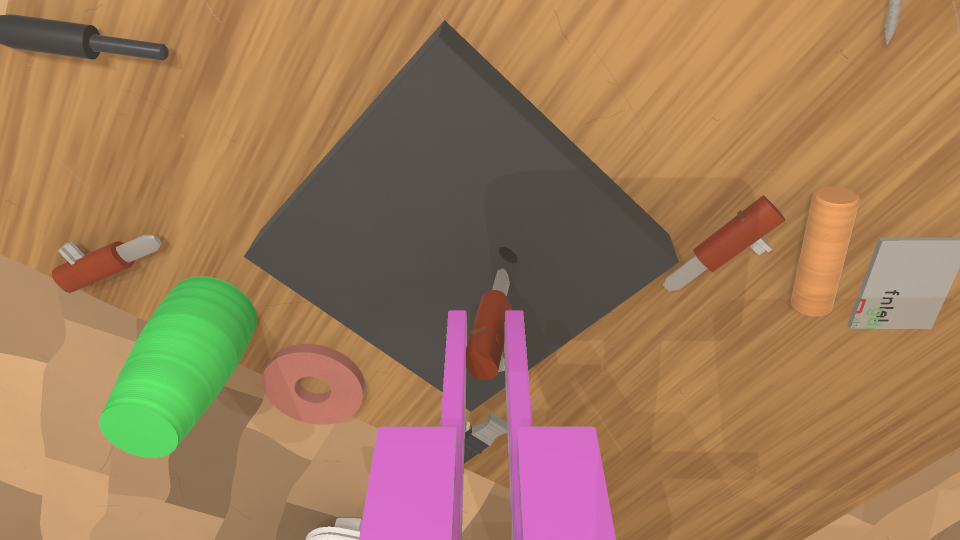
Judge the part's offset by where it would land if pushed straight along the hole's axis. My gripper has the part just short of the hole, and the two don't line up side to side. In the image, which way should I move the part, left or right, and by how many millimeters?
Right, 0.8 mm
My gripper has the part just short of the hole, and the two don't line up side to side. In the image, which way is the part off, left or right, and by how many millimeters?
Left, 0.8 mm
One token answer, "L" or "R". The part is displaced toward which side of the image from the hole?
L
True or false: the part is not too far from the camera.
False
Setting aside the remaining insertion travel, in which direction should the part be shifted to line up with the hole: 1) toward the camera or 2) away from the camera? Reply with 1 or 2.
1
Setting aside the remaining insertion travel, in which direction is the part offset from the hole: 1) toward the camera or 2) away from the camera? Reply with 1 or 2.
2
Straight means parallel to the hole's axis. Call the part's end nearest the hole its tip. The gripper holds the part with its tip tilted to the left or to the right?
The tip is tilted to the right.
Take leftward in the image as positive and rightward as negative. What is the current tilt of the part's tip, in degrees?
-7°
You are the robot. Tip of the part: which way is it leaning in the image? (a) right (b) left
a
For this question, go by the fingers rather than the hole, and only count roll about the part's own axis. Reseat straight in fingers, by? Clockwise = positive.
+27°
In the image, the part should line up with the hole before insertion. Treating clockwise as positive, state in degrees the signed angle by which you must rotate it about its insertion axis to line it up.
-20°
